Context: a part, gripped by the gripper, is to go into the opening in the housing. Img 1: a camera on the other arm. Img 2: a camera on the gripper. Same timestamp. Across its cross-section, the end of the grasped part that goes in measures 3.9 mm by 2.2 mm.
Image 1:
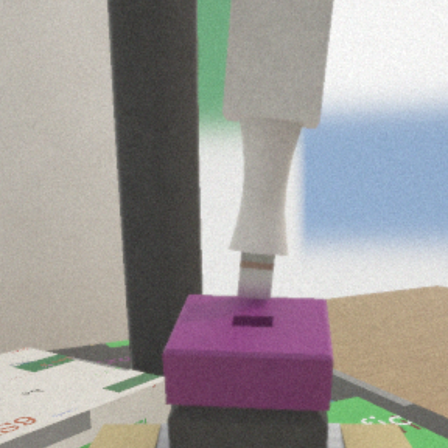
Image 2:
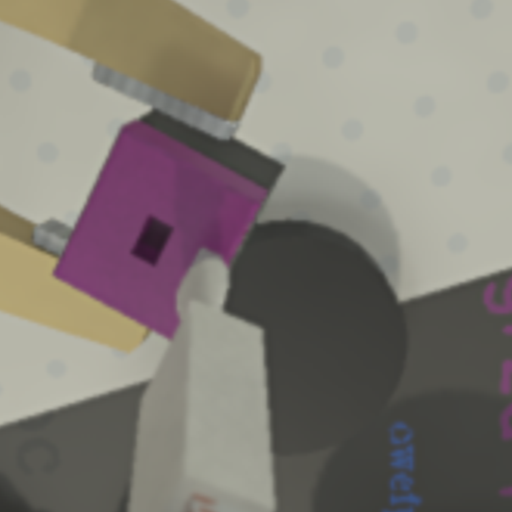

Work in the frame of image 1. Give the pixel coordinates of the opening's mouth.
x=252, y=321
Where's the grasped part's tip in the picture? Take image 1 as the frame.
x=254, y=296
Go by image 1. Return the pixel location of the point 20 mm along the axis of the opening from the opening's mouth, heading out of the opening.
x=253, y=128
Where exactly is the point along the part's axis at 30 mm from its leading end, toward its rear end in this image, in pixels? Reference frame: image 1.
x=281, y=17
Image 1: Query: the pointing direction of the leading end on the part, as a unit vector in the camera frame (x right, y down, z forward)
[-0.09, 0.97, 0.23]
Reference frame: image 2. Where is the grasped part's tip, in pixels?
x=203, y=268
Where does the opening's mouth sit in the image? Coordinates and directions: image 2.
x=151, y=240
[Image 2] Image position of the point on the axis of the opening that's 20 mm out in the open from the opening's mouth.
x=98, y=295
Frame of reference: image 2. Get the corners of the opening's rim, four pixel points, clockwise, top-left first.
x=149, y=214, x=174, y=228, x=154, y=267, x=129, y=253
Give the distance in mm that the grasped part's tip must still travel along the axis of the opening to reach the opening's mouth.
0.5 mm
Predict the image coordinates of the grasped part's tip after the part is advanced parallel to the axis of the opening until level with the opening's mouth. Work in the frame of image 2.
x=204, y=267
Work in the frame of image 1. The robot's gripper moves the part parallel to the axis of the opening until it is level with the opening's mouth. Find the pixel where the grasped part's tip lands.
x=254, y=300
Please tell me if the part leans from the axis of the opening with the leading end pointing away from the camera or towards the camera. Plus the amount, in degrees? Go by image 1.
towards, 13 deg
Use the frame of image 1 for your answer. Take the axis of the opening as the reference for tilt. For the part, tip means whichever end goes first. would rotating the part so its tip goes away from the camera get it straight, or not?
yes
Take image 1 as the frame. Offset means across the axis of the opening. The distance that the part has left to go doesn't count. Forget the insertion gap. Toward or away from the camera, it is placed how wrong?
Too far away from the camera
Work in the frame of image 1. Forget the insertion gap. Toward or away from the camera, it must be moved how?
Toward the camera
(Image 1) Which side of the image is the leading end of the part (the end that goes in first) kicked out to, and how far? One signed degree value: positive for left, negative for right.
5°
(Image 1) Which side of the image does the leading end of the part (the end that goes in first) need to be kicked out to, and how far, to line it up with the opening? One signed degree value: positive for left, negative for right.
-5°
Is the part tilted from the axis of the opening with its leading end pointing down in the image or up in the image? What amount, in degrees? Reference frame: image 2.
up, 10 deg
